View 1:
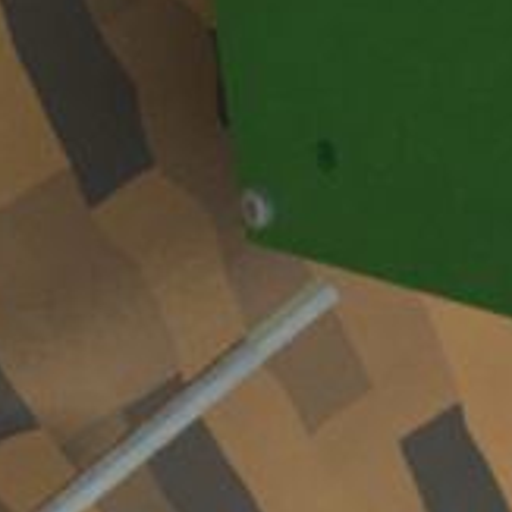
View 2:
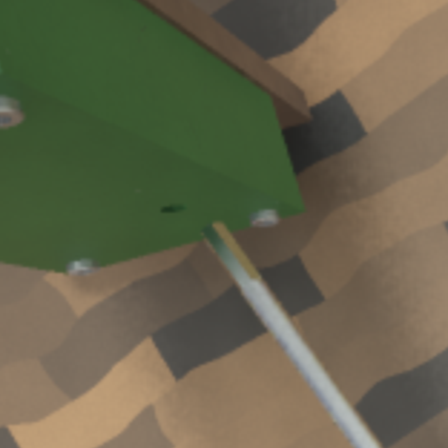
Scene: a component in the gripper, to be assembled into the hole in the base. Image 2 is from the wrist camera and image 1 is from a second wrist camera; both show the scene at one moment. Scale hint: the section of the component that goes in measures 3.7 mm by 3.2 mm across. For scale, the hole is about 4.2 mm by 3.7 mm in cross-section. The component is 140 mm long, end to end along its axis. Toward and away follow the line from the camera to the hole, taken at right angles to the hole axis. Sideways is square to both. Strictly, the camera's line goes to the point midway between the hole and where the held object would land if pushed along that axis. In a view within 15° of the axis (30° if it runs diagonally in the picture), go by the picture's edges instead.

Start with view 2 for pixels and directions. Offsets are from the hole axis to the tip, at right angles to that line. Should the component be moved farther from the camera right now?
Yes
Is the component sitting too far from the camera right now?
No
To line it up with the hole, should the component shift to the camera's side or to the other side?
the other side
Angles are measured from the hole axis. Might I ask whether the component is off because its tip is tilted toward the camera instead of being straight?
No
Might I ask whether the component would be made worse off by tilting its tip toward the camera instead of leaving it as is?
No
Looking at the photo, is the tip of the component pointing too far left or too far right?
It's pointing too far left.
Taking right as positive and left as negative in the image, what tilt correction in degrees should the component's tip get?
17°
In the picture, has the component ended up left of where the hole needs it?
No
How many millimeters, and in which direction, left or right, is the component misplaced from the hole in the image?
4 mm, right
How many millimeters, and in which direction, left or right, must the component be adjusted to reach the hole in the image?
4 mm, left
